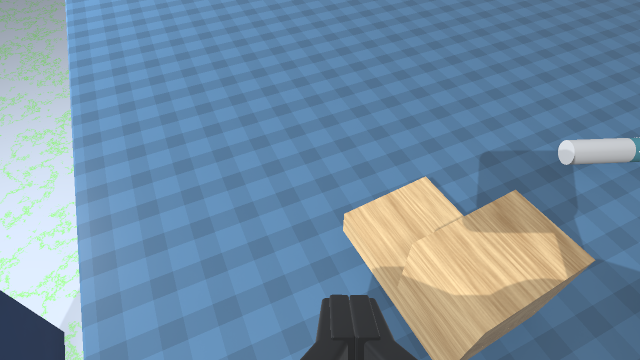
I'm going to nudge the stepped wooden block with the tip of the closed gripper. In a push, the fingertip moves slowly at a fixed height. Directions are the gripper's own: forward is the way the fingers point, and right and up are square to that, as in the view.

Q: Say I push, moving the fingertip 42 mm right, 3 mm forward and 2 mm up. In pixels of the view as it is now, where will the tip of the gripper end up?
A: (456, 308)

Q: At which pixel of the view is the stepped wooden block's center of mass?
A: (457, 268)

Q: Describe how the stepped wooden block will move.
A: It slides, and turns counterclockwise by about 15° (seen from above).
